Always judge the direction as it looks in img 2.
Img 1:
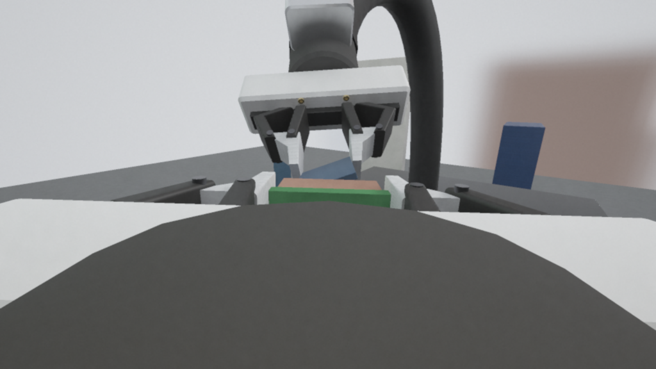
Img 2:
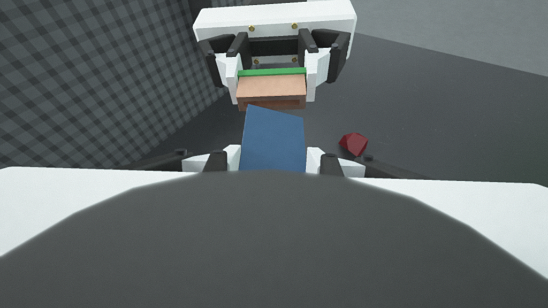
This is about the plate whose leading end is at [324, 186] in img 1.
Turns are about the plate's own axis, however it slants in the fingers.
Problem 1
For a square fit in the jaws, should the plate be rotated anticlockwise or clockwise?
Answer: Anticlockwise
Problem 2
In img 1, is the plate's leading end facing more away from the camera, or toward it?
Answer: Toward
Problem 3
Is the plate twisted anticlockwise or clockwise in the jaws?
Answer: Clockwise
